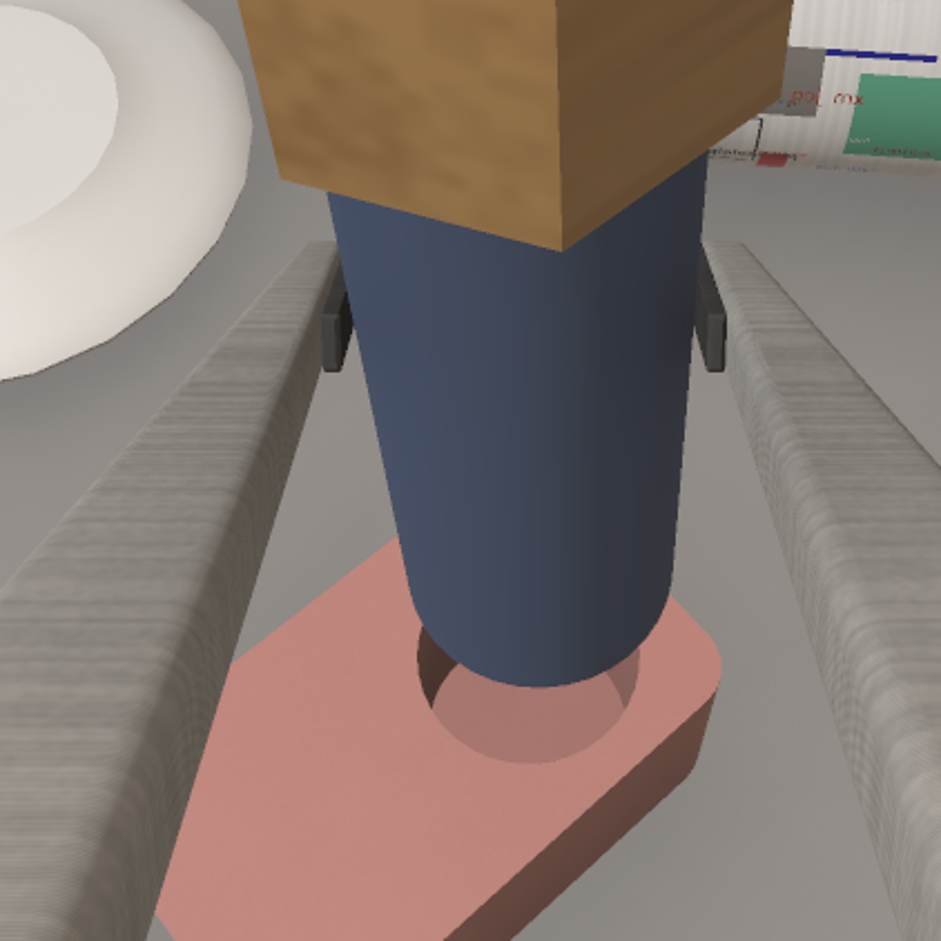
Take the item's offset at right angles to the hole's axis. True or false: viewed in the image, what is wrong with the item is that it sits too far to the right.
True
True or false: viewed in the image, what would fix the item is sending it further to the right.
False
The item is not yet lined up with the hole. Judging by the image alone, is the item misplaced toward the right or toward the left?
Toward the right
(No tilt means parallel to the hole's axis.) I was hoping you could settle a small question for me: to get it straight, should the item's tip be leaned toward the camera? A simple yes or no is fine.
No
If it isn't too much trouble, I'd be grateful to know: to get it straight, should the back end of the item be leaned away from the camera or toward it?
Toward
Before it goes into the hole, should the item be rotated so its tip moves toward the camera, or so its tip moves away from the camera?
It should be rotated so its tip moves away from the camera.
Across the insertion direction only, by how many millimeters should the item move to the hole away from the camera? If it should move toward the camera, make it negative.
+14.2 mm
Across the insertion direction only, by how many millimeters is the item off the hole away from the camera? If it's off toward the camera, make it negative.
-14.2 mm
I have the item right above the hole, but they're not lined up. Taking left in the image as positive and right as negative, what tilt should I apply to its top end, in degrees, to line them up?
-2°
